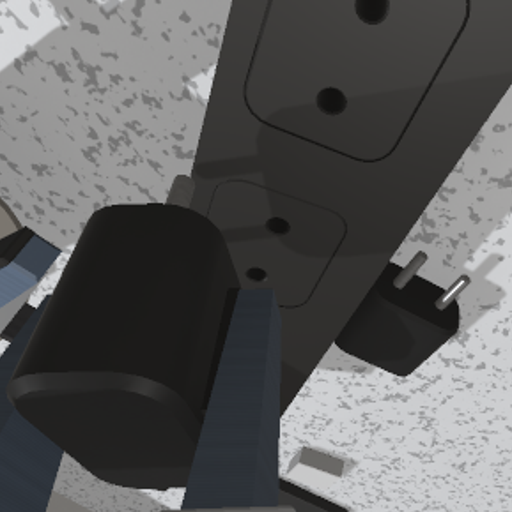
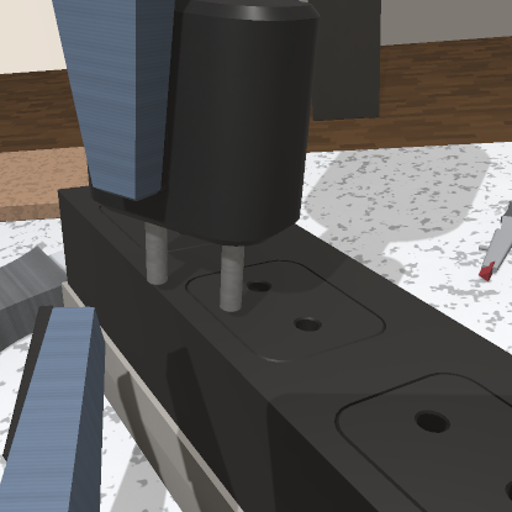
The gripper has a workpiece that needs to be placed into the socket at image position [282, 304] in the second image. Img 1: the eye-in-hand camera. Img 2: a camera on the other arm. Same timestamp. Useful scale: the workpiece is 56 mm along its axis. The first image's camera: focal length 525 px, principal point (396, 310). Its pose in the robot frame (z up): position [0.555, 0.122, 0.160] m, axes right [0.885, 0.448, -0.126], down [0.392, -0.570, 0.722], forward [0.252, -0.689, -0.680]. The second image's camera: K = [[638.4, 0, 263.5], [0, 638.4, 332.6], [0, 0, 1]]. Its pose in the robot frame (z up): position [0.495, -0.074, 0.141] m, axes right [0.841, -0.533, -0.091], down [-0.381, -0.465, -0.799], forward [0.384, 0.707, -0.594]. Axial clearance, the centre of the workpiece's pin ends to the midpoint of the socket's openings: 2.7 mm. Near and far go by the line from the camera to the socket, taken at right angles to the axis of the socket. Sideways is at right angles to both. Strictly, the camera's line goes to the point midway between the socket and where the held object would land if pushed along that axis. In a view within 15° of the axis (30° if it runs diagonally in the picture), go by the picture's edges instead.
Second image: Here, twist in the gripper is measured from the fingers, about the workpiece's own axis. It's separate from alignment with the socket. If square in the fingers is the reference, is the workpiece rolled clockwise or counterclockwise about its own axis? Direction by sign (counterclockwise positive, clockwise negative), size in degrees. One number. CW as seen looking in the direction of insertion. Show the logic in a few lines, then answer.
Across its tip, its midline runs from (149, 278) to (239, 311)
Square in the fingers, that would run from (149, 278) to (239, 311)
So it's rolled about 0°
Answer: 0
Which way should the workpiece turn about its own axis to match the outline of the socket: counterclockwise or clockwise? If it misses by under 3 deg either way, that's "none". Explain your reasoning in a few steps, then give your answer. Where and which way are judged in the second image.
Across its tip, its midline runs from (149, 278) to (239, 311)
Matched to the socket, that would run from (169, 272) to (219, 319)
So it's rolled about 26° counterclockwise
Answer: Clockwise
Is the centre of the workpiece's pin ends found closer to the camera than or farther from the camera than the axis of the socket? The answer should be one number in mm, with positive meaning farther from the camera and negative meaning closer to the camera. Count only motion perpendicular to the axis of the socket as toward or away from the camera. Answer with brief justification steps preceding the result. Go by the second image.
The second image: tip at (192, 294), socket at (282, 304)
The first image: tip at (198, 215), socket at (266, 252)
Let g be the gap along the axis, d the offset away from the second image's camera, and s the offset to the right in the second image
s ≈ -19.1 mm
In the second image it looks 0.4 mm out along the axis: 0.88 g + 0.47 d + 0.04 s = 0.4
In the first image it looks -5.3 mm out along the axis: 0.72 g - 0.53 d + 0.45 s = -5.3
Solving: g = 2.7 mm, d = -2.6 mm
Answer: -2.6
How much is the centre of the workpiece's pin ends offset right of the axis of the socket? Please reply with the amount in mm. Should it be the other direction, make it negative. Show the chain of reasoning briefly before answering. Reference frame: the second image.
Tip at (192, 294), socket at (282, 304)
Gap along the axis ≈ 2.7 mm
Pushed straight in, it lands at (192, 305)
Its miss has a component of 89.3 px left
Scale that way ≈ 4.68 px/mm
Offset = 89.3 / 4.68 = 19.1 mm
Answer: -19.1
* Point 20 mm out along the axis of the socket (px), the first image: (256, 313)
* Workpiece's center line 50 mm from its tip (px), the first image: (138, 414)
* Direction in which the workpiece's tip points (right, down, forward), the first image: [-0.03, -0.78, 0.62]
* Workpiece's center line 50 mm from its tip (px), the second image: (195, 32)
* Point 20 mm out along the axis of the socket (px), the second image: (289, 216)
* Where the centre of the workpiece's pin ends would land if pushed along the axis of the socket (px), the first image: (200, 207)
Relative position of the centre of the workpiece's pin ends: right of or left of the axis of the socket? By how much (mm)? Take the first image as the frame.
Left, 17.0 mm
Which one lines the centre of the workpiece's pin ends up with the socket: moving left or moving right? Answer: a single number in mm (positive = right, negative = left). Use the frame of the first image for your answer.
17.0
